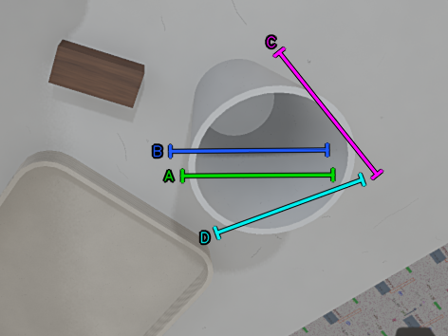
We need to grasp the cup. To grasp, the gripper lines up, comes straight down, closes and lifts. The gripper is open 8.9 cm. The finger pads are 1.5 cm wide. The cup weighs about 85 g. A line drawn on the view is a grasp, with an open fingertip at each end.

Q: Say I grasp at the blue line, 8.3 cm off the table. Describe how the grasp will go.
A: A finger hits the cup on the way in.
